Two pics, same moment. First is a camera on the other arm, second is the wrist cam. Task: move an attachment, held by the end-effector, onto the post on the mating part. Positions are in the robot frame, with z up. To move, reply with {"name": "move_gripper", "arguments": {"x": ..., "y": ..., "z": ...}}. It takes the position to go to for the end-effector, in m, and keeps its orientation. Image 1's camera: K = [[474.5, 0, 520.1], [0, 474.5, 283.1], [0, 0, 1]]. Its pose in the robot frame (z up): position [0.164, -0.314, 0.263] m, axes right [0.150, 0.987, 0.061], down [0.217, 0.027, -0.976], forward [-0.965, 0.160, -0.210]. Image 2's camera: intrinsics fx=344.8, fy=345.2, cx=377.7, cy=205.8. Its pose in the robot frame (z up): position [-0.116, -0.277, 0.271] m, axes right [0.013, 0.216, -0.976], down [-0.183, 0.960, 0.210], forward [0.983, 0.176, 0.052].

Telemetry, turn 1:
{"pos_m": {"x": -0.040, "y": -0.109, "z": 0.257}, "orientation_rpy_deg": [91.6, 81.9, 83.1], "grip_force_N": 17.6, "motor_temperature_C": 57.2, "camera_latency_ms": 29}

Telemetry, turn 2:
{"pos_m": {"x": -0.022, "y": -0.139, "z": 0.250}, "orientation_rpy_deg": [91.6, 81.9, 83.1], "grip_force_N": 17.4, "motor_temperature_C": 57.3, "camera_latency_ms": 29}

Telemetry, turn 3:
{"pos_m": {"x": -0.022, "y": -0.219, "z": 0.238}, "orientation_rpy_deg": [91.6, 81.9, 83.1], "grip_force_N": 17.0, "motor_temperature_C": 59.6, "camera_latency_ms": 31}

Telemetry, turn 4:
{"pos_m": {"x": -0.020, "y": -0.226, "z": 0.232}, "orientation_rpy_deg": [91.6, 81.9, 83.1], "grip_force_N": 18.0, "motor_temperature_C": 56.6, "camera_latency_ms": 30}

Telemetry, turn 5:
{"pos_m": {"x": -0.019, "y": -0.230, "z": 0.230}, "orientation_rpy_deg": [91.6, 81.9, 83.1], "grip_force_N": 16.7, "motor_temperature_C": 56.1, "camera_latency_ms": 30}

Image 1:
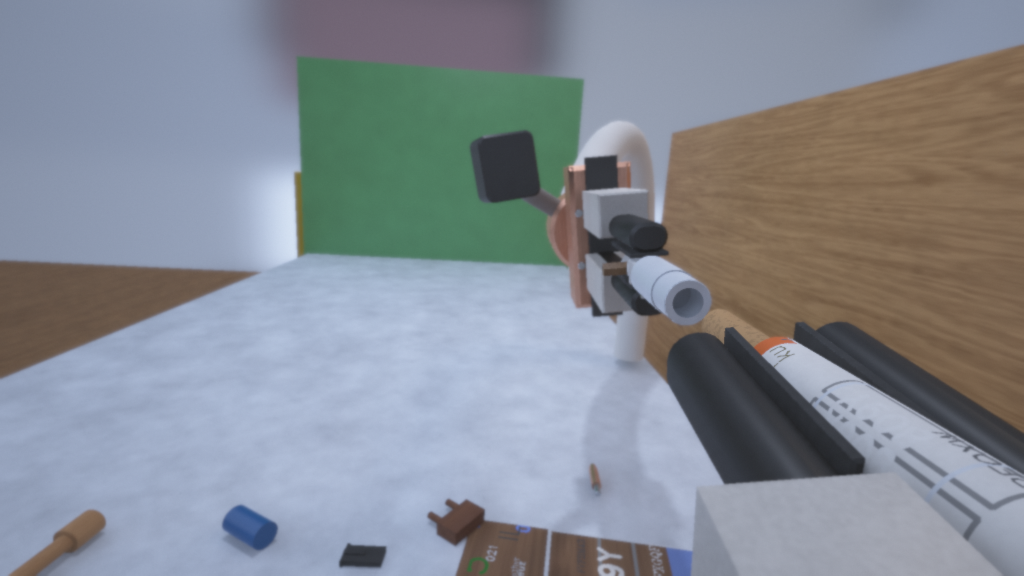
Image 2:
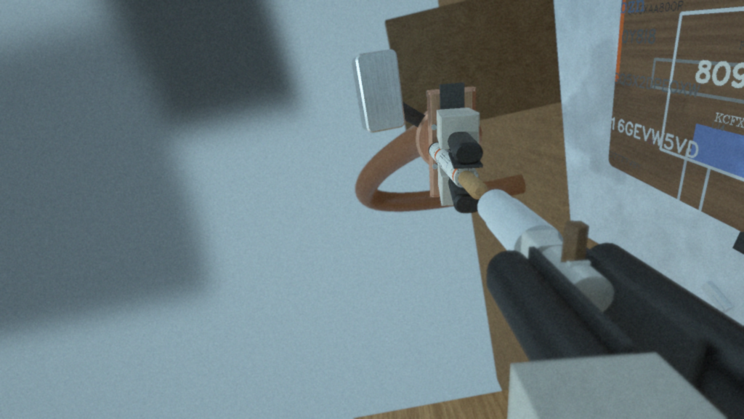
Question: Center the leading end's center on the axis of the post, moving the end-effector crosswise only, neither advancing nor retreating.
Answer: {"name": "move_gripper", "arguments": {"x": -0.019, "y": -0.230, "z": 0.230}}
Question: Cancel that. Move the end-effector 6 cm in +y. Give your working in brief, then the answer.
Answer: Now at {"x": -0.019, "y": -0.230, "z": 0.230}
Move by {"x": 0.000, "y": 0.060, "z": 0.000}
x: -0.019 + 0.000 = -0.019
y: -0.230 + 0.060 = -0.170
z: 0.230 + 0.000 = 0.230
So: {"name": "move_gripper", "arguments": {"x": -0.019, "y": -0.170, "z": 0.230}}
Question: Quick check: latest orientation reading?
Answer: [91.6, 81.9, 83.1]
